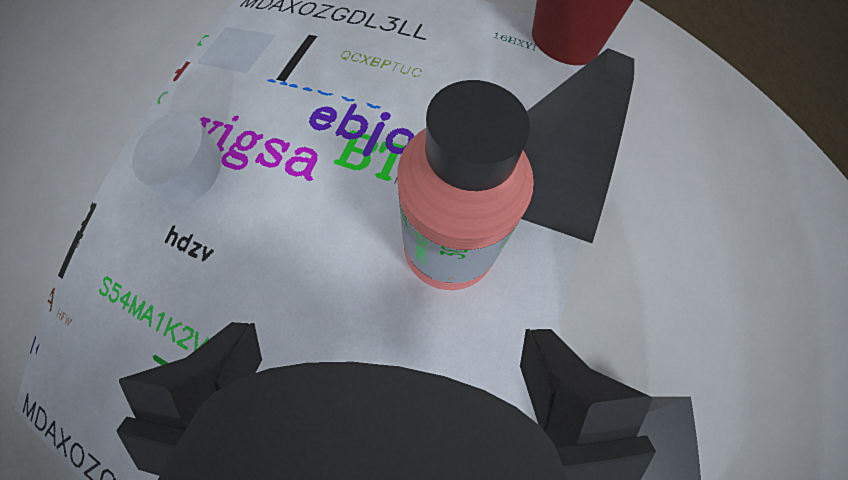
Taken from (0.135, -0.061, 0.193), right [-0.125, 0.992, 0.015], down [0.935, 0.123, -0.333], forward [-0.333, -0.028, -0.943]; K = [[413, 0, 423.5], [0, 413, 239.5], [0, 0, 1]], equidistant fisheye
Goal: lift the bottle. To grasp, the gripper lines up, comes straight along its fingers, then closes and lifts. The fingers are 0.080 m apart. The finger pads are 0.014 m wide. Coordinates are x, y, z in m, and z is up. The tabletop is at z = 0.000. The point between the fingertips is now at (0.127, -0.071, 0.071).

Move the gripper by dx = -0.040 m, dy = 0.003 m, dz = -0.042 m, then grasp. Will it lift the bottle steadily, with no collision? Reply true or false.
false

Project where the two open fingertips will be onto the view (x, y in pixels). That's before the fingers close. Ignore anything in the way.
(321, 259) and (511, 261)

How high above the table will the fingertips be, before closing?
0.029 m
